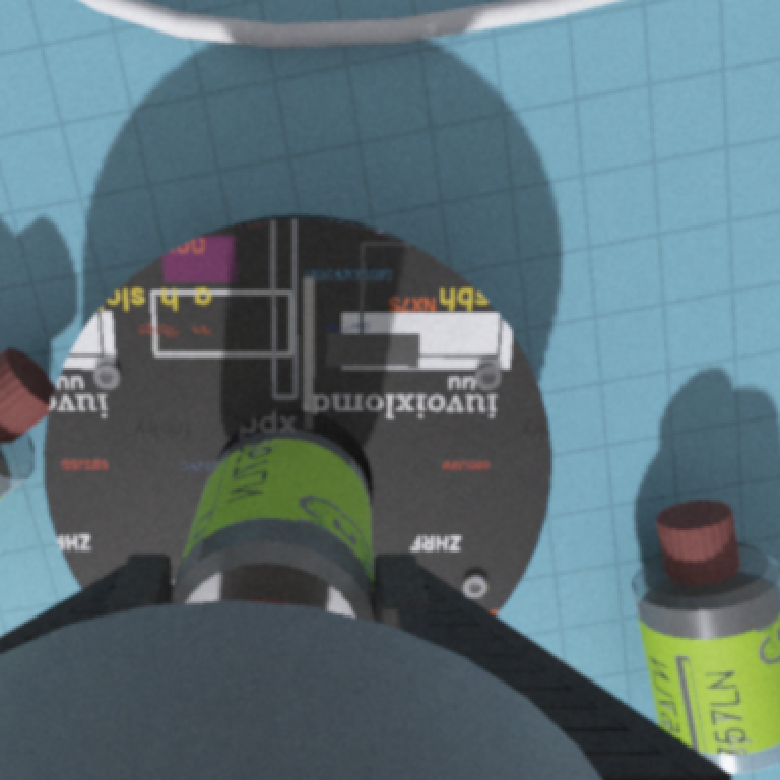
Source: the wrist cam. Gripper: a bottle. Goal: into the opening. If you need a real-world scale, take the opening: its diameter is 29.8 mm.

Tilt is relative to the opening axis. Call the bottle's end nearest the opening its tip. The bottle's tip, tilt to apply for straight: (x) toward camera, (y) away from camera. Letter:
y
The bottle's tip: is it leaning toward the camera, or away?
toward
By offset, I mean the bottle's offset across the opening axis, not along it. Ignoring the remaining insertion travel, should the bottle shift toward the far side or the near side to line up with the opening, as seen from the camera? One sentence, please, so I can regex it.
It should shift toward the far side.
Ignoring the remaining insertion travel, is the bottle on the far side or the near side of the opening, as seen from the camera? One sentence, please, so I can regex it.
It is on the near side.
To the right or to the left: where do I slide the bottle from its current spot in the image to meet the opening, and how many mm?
To the right, 0.8 mm
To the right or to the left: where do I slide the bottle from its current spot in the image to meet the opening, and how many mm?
To the right, 0.8 mm
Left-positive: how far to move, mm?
-0.8 mm
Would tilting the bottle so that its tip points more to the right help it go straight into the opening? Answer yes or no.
no
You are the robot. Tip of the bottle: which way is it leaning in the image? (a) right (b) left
a
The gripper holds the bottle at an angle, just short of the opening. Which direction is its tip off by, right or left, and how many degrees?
Right, 2 degrees
